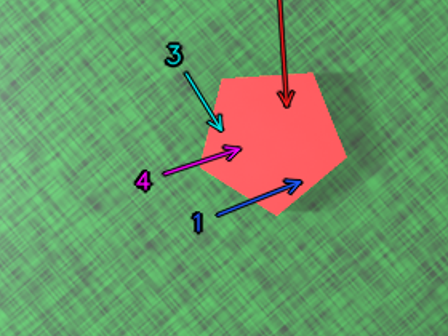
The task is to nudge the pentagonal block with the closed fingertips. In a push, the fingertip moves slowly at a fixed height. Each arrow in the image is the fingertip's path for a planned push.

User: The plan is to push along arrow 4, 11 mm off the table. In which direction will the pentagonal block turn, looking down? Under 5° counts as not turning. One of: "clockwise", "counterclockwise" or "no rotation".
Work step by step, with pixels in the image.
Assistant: The push goes from (164, 173) to (238, 149).
In the image, it goes mostly right.
The center of mass is at (270, 137).
The push's line passes through the center of mass.
Pushing right, through the center of mass, slides it with almost no turn.
Answer: no rotation
